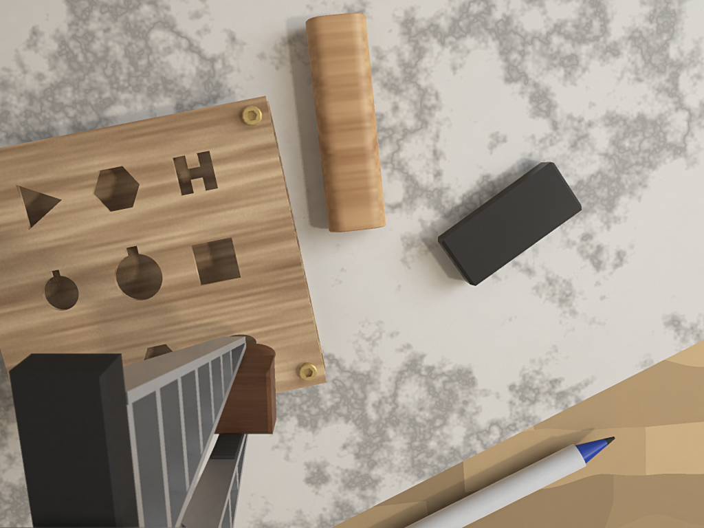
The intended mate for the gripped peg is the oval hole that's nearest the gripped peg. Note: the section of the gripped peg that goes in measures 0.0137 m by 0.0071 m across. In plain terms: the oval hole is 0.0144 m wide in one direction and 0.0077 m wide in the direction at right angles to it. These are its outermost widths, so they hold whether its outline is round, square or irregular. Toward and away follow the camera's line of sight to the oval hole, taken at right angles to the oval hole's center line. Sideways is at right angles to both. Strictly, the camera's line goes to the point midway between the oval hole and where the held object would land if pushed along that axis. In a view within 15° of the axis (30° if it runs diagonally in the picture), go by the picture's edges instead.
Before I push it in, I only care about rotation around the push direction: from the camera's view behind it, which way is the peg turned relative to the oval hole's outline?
Clockwise

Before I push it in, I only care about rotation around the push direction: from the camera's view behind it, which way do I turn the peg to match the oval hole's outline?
Counterclockwise

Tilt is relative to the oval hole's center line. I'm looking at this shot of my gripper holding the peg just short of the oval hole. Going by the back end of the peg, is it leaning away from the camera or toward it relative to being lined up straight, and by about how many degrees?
Away from the camera, 7°

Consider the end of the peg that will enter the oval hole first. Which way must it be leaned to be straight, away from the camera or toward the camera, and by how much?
Away from the camera, 7°

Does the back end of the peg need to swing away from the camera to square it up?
No

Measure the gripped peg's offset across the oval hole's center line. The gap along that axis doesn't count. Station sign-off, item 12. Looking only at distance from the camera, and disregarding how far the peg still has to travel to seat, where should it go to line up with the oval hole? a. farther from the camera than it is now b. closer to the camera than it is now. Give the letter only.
a

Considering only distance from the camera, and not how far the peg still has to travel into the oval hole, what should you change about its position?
Move it farther from the camera

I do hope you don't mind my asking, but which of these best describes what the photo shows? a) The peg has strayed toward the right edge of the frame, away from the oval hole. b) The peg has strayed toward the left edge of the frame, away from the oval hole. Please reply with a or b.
a
